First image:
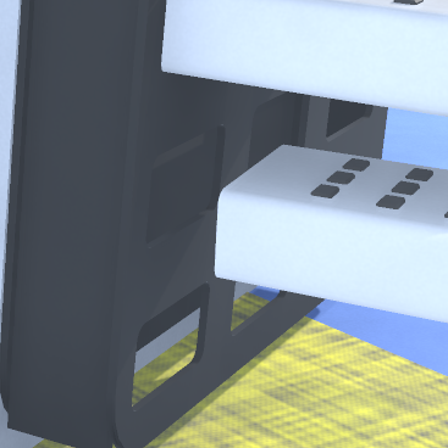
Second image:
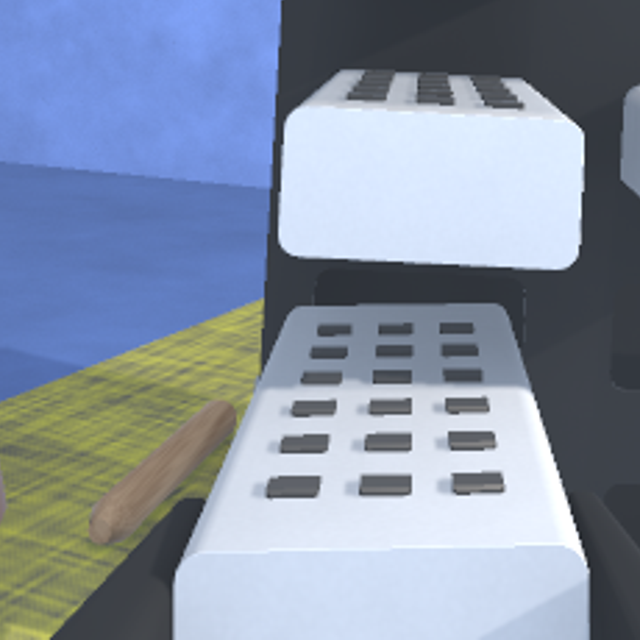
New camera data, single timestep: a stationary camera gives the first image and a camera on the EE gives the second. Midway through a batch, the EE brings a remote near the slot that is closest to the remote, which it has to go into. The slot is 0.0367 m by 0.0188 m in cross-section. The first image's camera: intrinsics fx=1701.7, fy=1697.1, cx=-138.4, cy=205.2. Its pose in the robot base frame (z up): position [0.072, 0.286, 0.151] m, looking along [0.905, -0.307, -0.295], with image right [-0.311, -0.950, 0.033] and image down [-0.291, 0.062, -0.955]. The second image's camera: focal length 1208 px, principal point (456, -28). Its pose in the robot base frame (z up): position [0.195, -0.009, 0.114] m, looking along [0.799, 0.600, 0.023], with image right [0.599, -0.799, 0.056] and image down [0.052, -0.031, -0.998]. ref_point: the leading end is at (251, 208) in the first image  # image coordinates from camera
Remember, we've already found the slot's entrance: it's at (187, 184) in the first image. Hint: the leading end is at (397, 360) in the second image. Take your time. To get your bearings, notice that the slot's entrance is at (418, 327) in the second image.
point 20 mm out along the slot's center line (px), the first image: (283, 203)
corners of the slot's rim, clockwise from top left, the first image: (152, 158), (226, 121), (218, 208), (144, 251)
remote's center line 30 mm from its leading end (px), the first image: (406, 236)
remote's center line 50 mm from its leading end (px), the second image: (391, 477)
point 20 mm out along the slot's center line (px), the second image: (417, 362)
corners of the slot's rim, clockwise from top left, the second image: (315, 267), (527, 278), (521, 387), (308, 376)
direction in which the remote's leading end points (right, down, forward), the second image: [-0.03, 0.04, 1.00]
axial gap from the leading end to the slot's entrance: 14.8 mm
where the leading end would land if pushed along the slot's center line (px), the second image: (399, 334)
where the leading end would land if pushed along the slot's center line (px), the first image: (180, 194)
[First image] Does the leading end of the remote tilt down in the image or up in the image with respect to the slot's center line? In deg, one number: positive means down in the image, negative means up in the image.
1
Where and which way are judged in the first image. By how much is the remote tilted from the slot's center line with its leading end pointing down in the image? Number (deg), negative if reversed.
1
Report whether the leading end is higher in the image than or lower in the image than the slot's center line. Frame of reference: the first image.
lower
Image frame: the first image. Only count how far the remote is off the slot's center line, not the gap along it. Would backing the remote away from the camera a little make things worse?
No
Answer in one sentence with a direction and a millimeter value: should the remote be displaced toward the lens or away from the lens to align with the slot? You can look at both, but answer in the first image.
It should be displaced 2.6 mm away from the lens.
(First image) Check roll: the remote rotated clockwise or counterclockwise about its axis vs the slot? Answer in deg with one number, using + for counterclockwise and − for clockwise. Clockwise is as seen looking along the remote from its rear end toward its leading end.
4
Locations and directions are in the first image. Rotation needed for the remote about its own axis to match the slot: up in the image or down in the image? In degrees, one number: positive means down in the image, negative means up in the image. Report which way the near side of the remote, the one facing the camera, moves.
-4
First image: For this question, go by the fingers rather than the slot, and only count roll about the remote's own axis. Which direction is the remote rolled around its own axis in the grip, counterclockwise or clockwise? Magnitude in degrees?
0°
